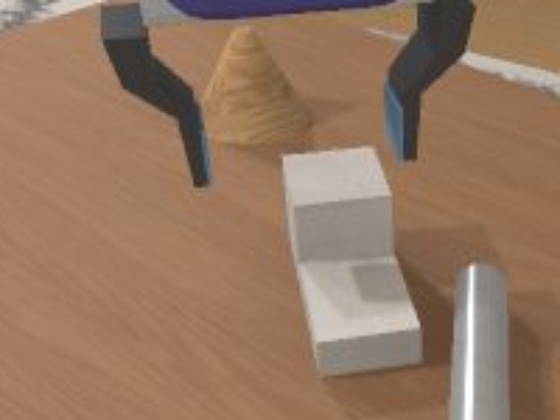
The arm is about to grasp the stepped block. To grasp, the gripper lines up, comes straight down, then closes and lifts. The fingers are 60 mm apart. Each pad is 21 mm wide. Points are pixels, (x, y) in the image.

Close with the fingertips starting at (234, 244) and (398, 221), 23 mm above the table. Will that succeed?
Yes
